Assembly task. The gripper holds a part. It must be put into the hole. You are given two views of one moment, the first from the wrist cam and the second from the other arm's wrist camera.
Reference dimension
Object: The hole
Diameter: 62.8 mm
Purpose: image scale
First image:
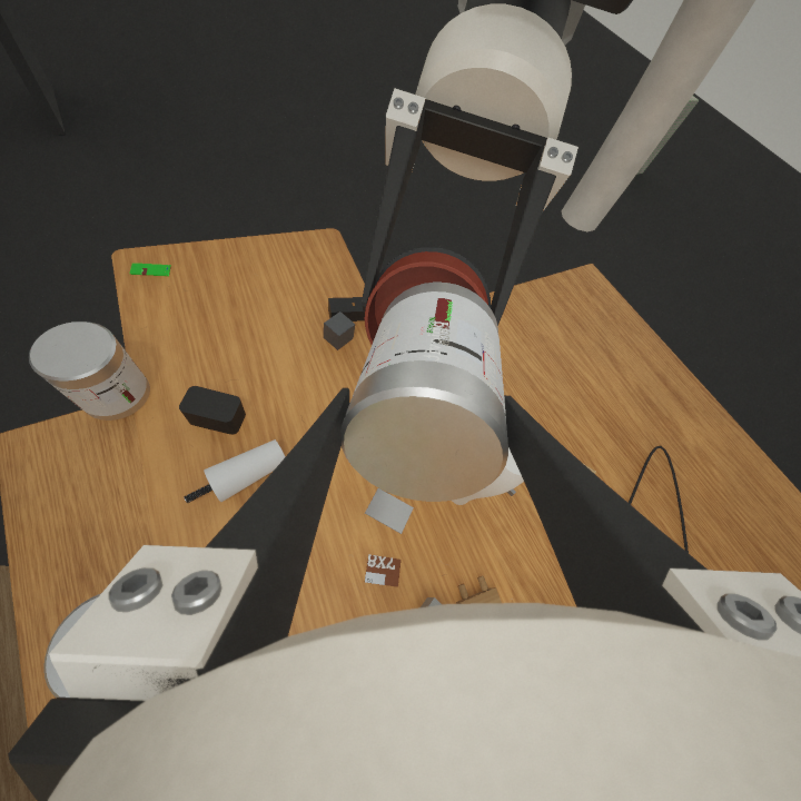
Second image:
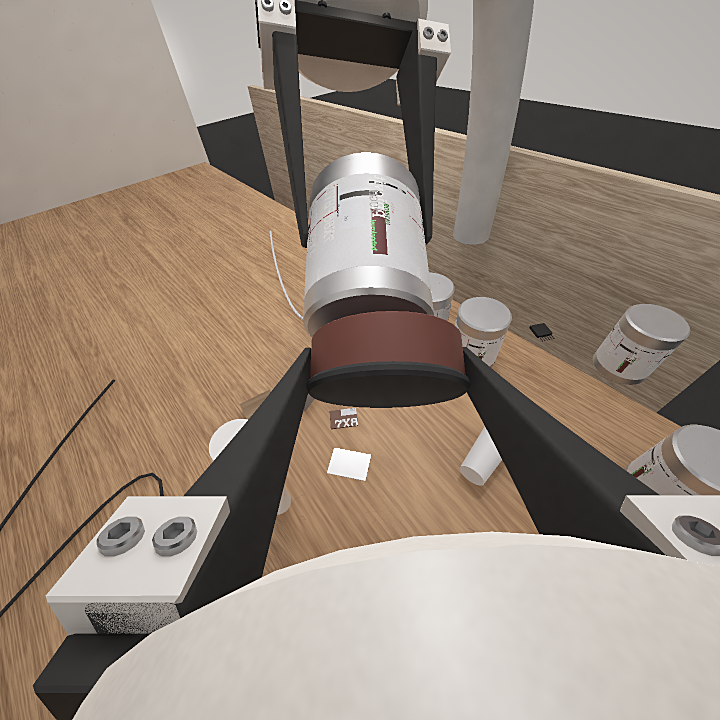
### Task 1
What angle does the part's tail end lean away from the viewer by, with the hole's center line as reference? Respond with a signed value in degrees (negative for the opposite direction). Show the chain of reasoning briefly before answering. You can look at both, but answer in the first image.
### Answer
Leading end at [438, 336]
50 mm back along its center line: [429, 400]
If it were straight, that would be at [430, 391]
The difference has a component of 9.1 px away from the viewer
At about 1.97 px/mm, that's 9.1 / 1.97 = 4.6 mm
Its tail end leans asin(4.6 / 50) = 5° that way, so its leading end points toward the viewer
=> 5

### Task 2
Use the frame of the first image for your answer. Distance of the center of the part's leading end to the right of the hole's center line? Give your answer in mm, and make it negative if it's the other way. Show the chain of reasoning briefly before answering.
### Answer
Leading end at [438, 336], hole at [425, 326]
Gap along the axis ≈ 6.9 mm
Pushed straight in, it lands at [439, 330]
Its miss has a component of 14.0 px to the right
Scale that way ≈ 1.88 px/mm
Offset = 14.0 / 1.88 = 7.4 mm
=> 7.4

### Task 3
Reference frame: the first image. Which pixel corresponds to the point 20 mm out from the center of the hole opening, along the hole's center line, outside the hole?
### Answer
[421, 344]

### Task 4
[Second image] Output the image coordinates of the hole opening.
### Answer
[385, 343]

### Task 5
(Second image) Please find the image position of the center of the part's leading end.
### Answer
[368, 329]

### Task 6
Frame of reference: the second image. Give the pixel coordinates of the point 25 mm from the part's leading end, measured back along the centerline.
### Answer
[367, 284]

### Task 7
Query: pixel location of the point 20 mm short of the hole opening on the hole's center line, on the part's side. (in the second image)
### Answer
[384, 303]

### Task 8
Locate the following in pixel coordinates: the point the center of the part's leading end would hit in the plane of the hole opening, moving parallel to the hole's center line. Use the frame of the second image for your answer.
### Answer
[368, 343]

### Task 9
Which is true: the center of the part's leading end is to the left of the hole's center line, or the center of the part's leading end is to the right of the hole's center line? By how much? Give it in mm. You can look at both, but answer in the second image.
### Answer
7.5 mm left

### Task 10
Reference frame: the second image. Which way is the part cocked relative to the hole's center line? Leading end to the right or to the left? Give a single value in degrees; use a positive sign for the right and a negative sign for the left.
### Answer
1
